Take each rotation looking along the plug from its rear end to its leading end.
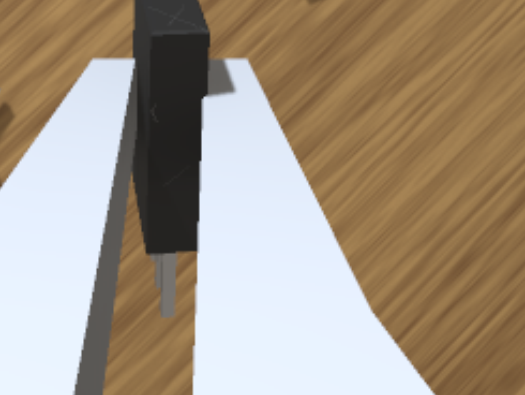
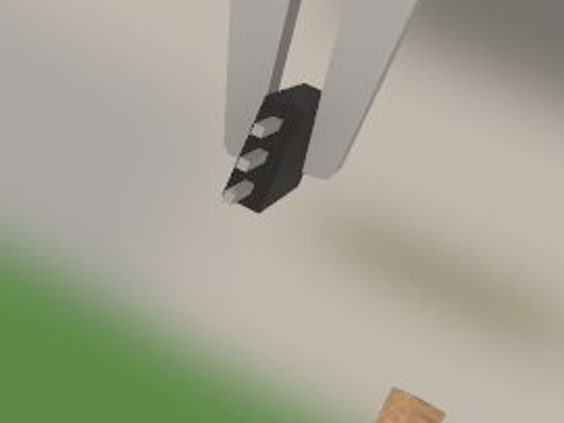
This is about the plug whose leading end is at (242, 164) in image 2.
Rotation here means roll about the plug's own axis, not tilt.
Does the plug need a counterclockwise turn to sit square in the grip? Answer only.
No
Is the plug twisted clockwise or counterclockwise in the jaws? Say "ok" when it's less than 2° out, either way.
Counterclockwise
